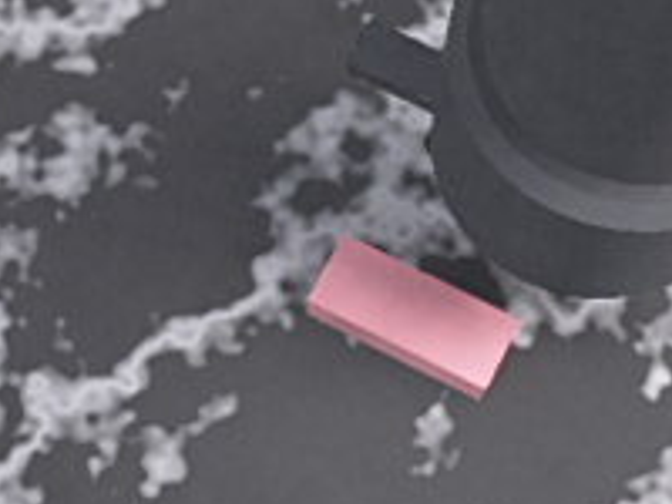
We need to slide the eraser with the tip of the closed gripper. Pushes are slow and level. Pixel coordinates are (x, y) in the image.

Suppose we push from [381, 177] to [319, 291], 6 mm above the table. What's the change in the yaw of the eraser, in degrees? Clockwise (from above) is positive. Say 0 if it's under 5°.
-38
